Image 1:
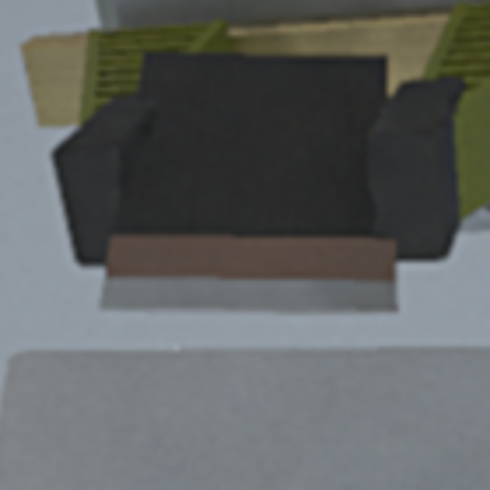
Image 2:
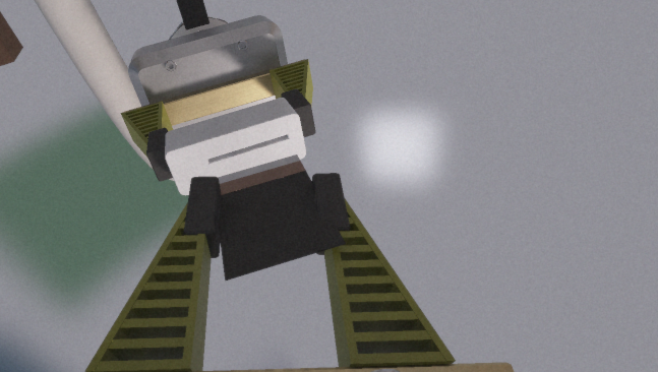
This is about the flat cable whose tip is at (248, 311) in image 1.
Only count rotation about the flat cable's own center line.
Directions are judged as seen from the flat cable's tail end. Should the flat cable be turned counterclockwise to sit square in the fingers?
No
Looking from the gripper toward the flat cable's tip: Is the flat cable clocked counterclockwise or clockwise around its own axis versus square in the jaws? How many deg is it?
Counterclockwise, 11.2°
